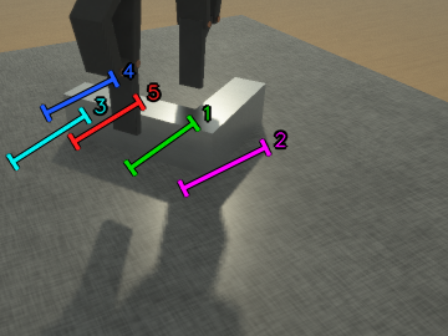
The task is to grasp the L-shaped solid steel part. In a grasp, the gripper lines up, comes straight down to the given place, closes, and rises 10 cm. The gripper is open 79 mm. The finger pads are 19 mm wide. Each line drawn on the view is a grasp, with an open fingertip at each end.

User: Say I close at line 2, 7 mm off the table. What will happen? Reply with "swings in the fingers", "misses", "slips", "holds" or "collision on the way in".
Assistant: slips
